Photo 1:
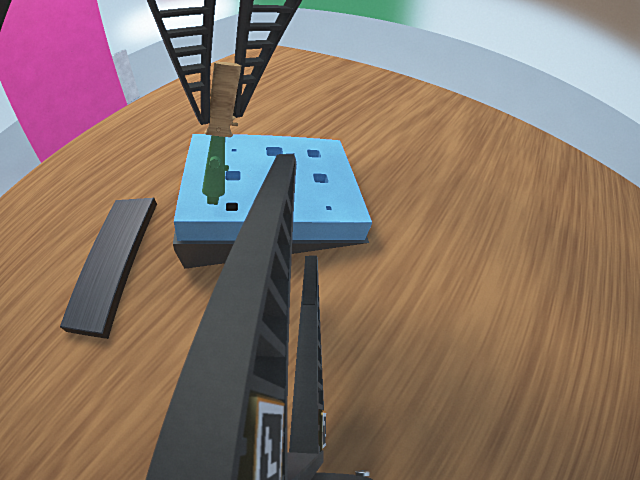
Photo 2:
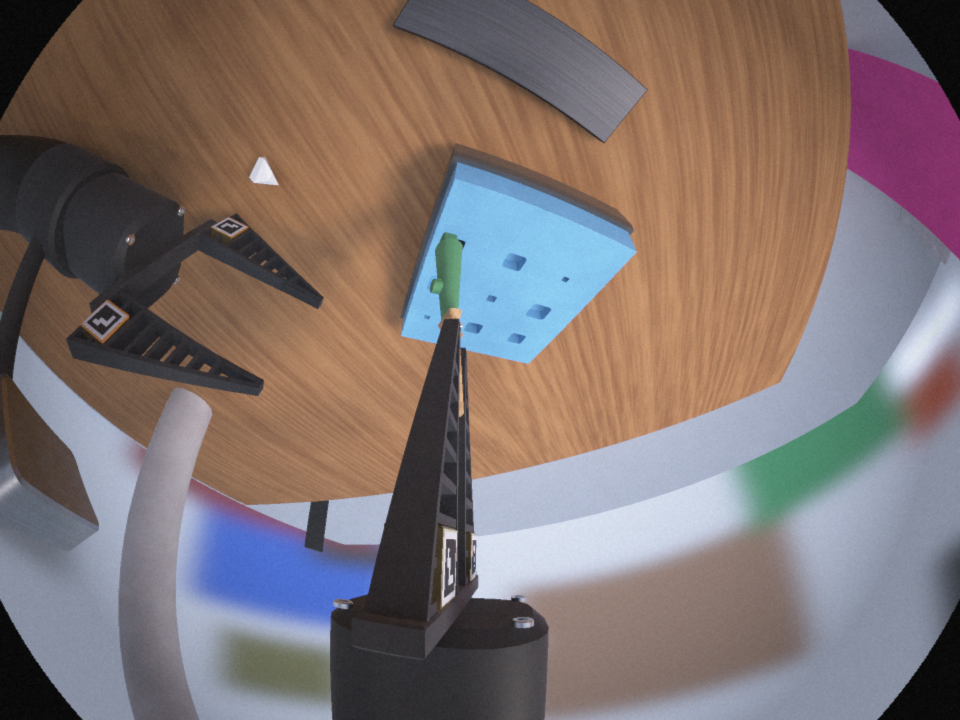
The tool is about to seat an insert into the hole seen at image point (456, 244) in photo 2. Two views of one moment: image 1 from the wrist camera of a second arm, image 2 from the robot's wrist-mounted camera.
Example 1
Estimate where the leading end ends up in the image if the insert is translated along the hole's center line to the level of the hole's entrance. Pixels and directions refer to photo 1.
x=213, y=214

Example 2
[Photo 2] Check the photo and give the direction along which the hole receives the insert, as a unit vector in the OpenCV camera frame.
[0.02, -0.86, 0.51]

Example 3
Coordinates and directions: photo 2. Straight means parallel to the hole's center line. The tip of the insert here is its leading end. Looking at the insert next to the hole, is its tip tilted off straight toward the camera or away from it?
Its tip is tilted off toward the camera.

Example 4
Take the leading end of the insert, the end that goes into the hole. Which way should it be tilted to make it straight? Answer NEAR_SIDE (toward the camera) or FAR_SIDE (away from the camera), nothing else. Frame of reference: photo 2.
FAR_SIDE

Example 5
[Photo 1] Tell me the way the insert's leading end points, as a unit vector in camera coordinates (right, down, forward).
[-0.26, 0.73, 0.63]

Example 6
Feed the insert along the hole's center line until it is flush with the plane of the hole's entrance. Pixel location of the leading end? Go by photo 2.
x=450, y=224

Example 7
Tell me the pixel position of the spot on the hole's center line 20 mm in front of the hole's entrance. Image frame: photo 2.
x=453, y=273

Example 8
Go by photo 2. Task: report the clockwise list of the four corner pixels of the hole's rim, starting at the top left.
x=451, y=237, x=466, y=241, x=461, y=252, x=447, y=248

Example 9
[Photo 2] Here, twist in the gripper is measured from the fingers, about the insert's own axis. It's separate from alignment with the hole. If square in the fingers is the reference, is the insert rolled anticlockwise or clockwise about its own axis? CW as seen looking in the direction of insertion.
Clockwise

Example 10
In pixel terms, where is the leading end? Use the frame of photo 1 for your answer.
x=212, y=201

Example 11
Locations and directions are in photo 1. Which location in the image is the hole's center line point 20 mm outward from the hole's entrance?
x=232, y=180

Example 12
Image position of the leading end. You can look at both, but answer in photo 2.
x=448, y=238

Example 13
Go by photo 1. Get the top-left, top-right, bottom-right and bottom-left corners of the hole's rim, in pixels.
x=226, y=202, x=237, y=202, x=237, y=211, x=225, y=211

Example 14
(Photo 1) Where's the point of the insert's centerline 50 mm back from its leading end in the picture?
x=220, y=118

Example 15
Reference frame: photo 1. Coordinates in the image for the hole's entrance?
x=231, y=206

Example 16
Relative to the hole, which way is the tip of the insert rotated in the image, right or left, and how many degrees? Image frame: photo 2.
Left, 5.7 degrees

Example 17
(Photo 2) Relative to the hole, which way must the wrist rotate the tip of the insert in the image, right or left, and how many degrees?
Right, 5.7 degrees

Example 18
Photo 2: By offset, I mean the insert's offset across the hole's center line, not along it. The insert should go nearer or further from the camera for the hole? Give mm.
Further, 12 mm.

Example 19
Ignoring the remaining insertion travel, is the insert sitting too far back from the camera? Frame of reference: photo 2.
No.

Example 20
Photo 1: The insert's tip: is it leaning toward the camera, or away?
toward

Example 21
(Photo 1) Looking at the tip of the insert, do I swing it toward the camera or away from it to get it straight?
Away

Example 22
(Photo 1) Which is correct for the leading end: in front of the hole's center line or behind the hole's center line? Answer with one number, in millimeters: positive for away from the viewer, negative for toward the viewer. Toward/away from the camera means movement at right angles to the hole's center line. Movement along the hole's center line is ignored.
-6

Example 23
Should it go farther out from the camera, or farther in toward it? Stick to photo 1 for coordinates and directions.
Farther out from the camera, 6 mm.
